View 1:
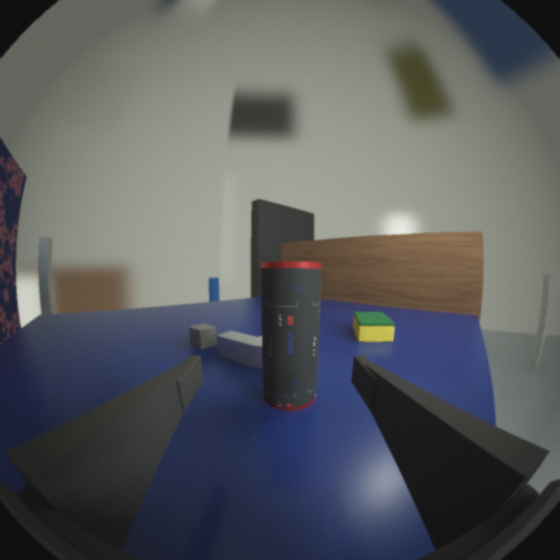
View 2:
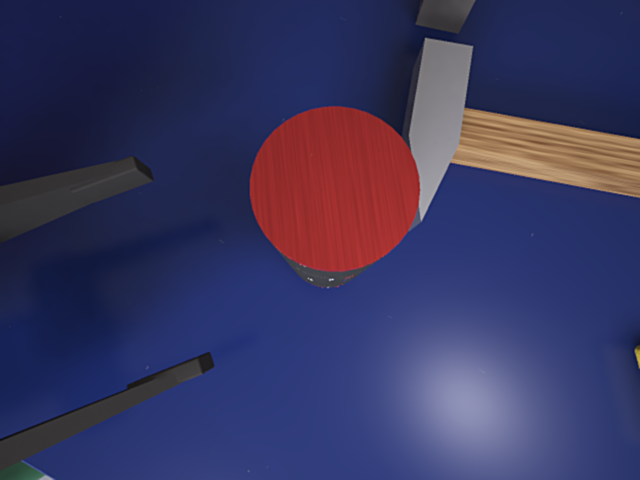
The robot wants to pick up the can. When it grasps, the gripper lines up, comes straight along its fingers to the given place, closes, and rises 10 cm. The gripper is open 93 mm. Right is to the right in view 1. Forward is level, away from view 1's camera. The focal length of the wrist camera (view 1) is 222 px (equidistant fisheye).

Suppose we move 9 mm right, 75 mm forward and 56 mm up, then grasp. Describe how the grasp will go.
It's held firmly, and lifts cleanly.

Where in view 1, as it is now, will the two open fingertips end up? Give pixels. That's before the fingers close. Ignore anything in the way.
(236, 274) and (339, 274)

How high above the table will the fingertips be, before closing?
123 mm

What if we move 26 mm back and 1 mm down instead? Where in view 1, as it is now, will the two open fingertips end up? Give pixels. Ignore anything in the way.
(187, 390) and (366, 390)

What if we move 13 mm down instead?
(204, 387) and (349, 387)
